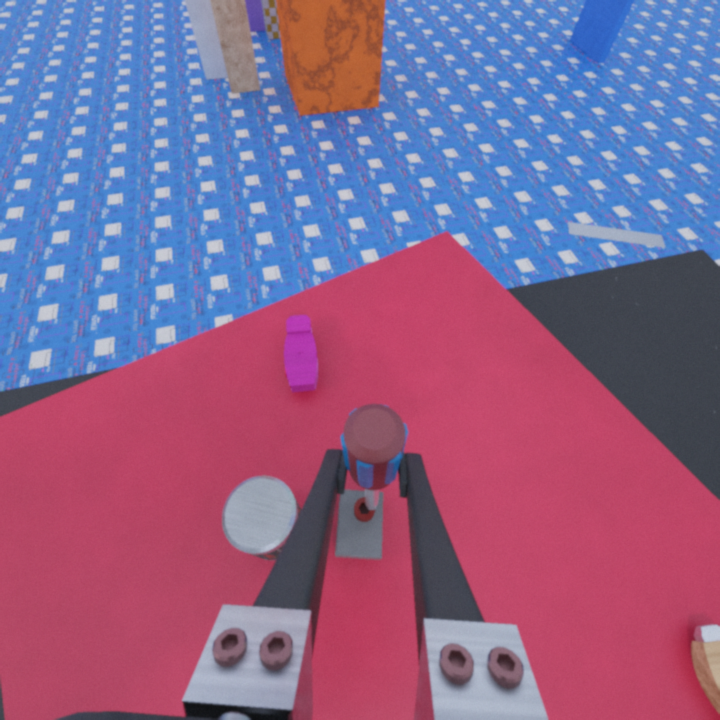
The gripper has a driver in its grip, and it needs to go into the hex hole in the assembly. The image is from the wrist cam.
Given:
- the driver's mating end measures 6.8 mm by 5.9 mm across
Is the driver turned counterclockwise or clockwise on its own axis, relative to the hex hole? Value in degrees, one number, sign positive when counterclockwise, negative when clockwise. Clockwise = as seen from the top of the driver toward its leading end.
+6
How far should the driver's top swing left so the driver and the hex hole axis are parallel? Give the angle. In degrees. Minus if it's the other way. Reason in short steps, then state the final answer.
Leading end at (371, 504)
50 mm back along its center line: (372, 483)
If it were straight, that would be at (377, 483)
The difference has a component of 5.2 px left
At about 2.22 px/mm, that's 5.2 / 2.22 = 2.3 mm
Its top leans asin(2.3 / 50) = 3° that way, so its leading end points right
Final answer: -3
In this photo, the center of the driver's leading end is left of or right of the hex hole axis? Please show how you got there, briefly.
Leading end at (371, 504), hex hole at (364, 508)
Gap along the axis ≈ 9.8 mm
Pushed straight in, it lands at (370, 507)
Its miss has a component of 5.9 px right
Scale that way ≈ 1.71 px/mm
Offset = 5.9 / 1.71 = 3.5 mm
Final answer: right
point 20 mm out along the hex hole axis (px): (366, 501)
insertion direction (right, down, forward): [-0.03, 0.51, 0.86]
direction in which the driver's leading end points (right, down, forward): [0.02, 0.51, 0.86]
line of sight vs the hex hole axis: 10°
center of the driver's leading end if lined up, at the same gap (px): (365, 505)
